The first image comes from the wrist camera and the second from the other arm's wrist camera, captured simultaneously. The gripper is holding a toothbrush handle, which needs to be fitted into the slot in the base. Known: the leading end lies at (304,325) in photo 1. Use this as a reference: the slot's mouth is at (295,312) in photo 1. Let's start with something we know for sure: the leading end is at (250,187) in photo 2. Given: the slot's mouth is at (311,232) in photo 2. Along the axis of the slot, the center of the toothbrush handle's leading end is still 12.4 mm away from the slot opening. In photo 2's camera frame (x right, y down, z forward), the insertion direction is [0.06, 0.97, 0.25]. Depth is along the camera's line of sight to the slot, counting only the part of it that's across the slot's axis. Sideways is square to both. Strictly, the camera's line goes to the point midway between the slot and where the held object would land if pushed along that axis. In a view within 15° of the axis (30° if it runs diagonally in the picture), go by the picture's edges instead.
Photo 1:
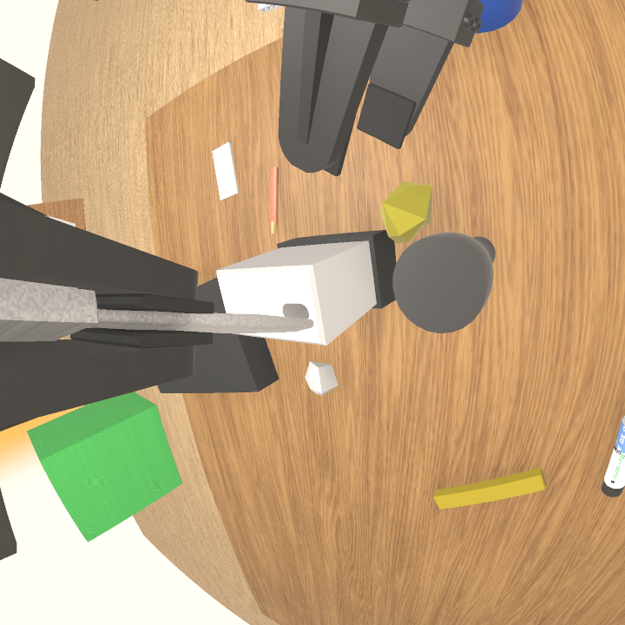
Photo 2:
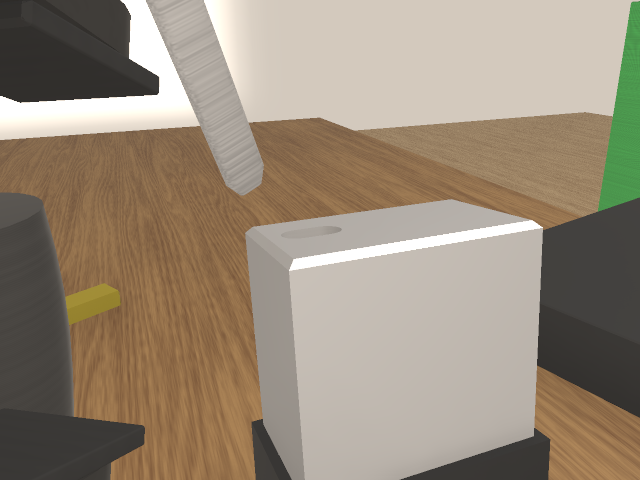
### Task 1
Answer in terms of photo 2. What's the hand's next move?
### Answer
Tilt the toothbrush handle's tail end 12° right and 28° farther from the camera, pivoting on its leading end. Turn it 14° clockwise, as seen from its tail end. Shift the toothbrush handle 14 mm right and 4 mm farther from the camera. Then push it straight in.
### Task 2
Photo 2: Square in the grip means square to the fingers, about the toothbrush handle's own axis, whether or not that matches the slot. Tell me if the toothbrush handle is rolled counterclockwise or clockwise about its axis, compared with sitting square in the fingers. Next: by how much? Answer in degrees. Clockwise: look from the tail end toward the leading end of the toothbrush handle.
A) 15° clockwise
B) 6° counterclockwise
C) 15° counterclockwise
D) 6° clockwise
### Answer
C
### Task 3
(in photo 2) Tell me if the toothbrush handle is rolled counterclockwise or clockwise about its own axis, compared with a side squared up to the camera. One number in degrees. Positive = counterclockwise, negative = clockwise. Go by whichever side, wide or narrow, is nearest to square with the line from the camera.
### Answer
21
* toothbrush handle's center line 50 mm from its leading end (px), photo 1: (250,324)
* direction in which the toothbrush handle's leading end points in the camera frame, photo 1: [0.27, 0.04, 0.96]
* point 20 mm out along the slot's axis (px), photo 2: (306,149)
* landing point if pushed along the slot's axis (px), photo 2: (255,240)
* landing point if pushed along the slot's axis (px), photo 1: (321,314)
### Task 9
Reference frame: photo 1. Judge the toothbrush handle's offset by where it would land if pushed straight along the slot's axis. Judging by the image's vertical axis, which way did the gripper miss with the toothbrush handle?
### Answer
Down
